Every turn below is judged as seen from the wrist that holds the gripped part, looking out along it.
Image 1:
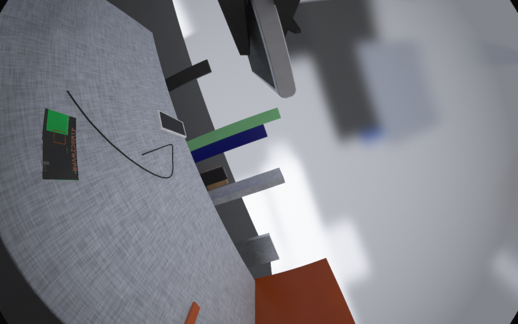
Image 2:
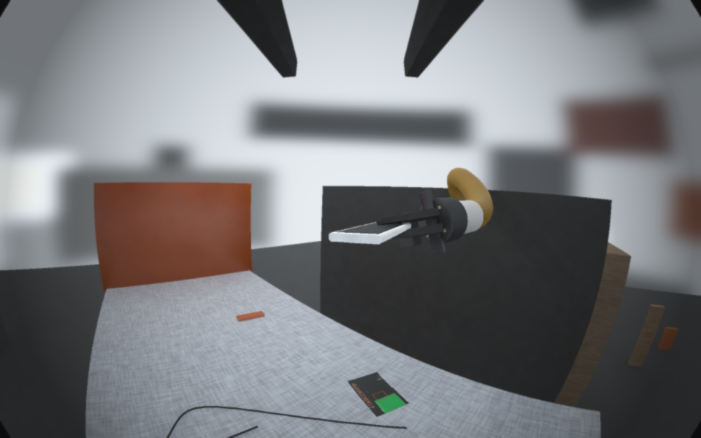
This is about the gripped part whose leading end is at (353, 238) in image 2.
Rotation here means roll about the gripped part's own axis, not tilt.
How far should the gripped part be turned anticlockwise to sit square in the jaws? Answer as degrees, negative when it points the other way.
-15
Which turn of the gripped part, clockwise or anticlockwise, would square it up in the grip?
clockwise
